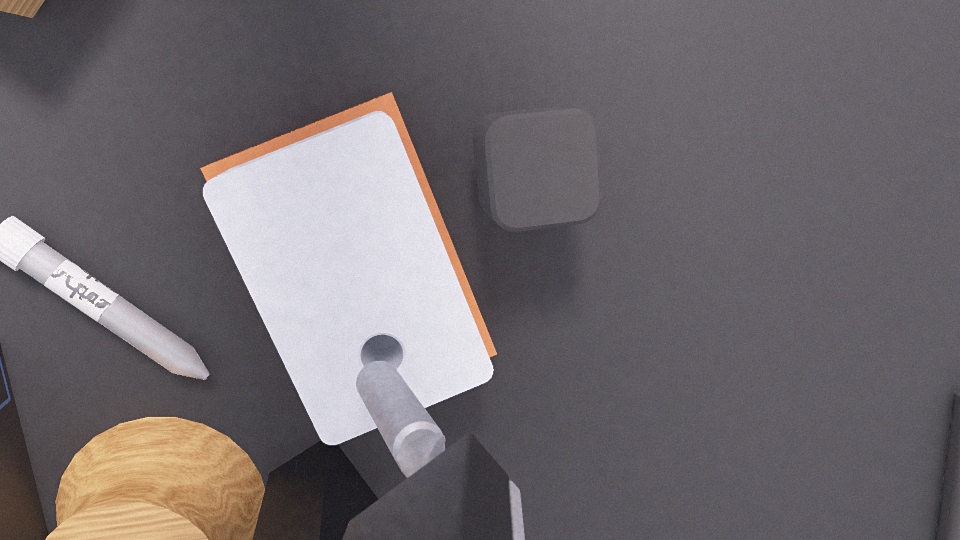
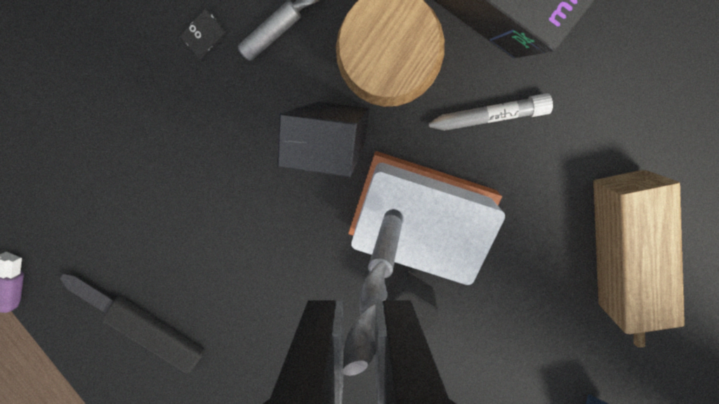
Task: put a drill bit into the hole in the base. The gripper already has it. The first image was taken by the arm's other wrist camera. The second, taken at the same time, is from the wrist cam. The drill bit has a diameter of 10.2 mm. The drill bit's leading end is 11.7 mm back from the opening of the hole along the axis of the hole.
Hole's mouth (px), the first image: (382, 355)
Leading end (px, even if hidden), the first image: (376, 380)
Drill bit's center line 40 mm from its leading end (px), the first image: (422, 452)
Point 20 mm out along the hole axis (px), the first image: (383, 384)
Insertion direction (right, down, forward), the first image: [-0.14, -0.22, 0.97]
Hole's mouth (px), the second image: (393, 218)
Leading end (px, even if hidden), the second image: (392, 222)
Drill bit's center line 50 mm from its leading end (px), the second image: (375, 289)
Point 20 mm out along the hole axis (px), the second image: (393, 233)
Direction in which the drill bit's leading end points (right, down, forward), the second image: [0.21, -0.46, 0.86]
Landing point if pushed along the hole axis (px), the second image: (392, 214)
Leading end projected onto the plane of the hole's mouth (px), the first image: (376, 363)
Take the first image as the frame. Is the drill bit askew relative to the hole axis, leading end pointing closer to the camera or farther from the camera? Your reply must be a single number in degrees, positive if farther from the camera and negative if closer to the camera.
0
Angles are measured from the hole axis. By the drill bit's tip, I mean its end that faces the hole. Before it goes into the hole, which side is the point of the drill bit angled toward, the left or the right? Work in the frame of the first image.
It's angled toward the left.
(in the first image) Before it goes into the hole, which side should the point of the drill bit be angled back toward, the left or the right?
It should be angled back toward the right.
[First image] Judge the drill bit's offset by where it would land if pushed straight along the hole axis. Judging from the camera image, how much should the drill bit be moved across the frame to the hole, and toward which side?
1.5 mm toward the right
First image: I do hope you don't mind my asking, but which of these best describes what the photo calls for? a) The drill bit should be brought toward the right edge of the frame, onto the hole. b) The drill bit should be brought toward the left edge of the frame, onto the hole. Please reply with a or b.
a
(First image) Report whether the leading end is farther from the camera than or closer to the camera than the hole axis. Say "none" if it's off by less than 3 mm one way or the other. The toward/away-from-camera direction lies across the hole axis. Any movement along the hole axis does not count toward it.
none
